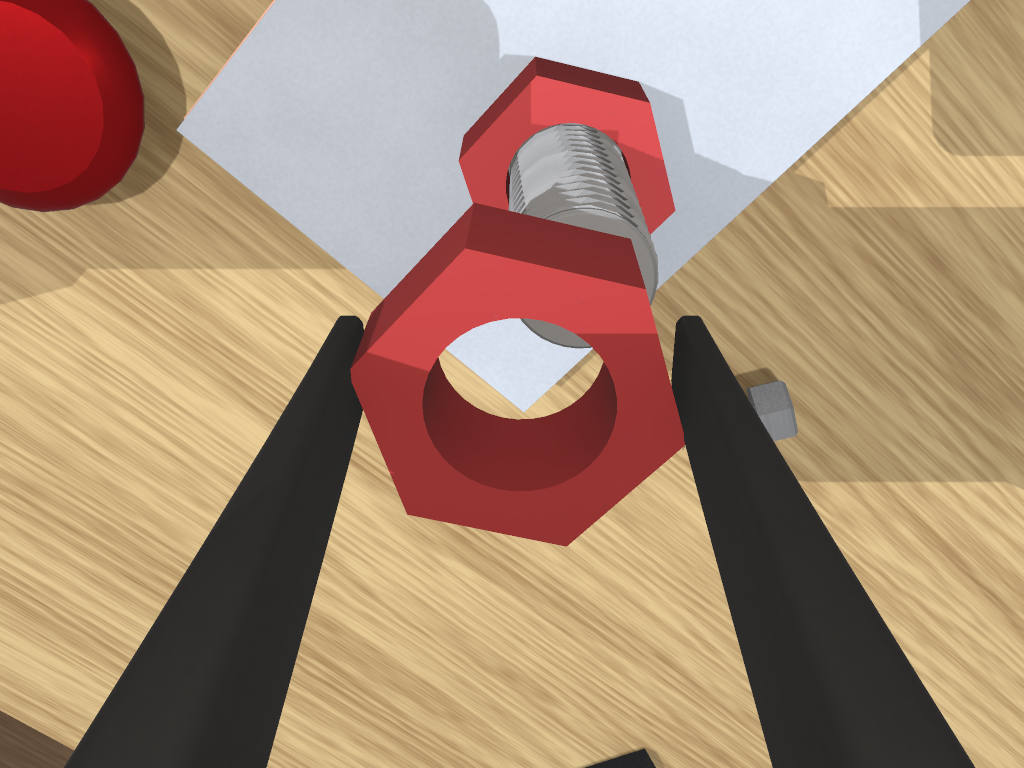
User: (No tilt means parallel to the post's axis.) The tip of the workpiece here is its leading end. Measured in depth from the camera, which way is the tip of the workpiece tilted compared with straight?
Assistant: Away from the camera
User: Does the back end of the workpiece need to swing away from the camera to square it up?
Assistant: Yes
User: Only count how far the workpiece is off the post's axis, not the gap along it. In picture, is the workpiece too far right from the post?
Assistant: No
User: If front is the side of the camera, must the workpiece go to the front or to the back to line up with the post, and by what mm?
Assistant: To the front, 3.9 mm.
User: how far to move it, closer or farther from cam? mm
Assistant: closer, 3.9 mm
